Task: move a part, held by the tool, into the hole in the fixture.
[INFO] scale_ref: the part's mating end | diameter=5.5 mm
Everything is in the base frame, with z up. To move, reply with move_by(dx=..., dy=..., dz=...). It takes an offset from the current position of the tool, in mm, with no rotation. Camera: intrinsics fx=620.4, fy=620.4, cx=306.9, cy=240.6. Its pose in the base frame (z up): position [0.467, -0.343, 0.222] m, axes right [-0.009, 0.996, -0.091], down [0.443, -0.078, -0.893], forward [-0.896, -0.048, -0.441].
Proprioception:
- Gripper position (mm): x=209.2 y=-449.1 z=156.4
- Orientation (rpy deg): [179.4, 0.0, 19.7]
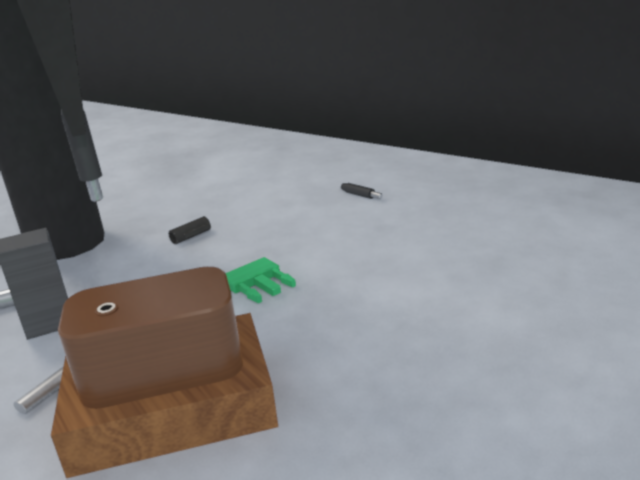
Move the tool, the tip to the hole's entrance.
move_by(dx=6.4, dy=-6.8, dz=-52.8)
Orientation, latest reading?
[179.4, 0.0, 19.7]
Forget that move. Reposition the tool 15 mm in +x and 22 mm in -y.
move_by(dx=15.0, dy=-22.0, dz=0.0)
